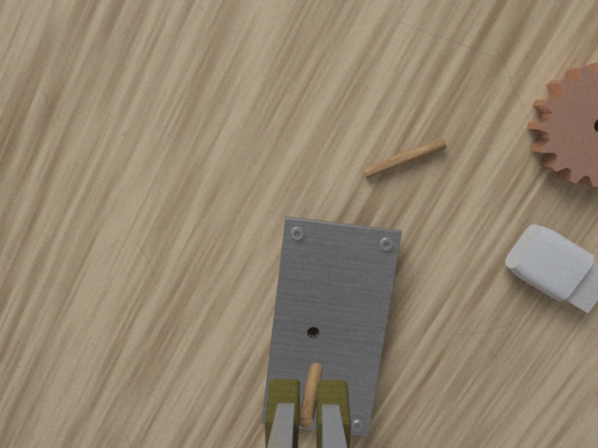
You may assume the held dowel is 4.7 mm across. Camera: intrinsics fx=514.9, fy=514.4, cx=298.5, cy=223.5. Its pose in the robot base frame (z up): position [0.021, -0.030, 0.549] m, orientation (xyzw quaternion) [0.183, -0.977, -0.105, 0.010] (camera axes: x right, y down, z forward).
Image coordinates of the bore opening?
(313, 332)
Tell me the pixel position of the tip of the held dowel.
(316, 368)
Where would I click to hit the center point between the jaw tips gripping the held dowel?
(308, 395)
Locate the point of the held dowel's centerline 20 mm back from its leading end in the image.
(310, 398)
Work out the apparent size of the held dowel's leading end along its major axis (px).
13
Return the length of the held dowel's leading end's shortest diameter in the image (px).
12
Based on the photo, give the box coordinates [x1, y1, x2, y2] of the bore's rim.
[306, 326, 319, 338]
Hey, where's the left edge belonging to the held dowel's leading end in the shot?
(309, 368)
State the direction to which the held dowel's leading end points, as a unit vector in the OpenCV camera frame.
[0.13, -0.20, 0.97]
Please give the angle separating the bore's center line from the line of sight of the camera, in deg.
24
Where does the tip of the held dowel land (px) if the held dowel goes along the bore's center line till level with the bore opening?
(315, 339)
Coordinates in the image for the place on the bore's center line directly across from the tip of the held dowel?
(313, 361)
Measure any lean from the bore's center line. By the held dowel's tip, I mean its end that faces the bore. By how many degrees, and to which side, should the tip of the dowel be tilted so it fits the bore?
6° to the left
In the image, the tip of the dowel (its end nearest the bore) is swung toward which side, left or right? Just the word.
right
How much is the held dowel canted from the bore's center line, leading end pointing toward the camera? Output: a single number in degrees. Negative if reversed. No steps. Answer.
-1
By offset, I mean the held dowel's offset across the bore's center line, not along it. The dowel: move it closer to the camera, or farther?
Closer
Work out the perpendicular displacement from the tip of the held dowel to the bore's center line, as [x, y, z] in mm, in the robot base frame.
[1.9, -2.4, 0.0]
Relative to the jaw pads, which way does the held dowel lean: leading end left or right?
right
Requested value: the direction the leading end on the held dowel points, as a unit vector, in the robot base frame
[-0.11, -0.03, -0.99]
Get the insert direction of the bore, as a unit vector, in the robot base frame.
[0.00, 0.00, -1.00]
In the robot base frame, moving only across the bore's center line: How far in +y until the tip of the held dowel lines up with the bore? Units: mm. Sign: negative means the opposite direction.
-2
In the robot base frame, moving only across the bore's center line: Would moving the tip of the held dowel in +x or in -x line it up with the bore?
+x
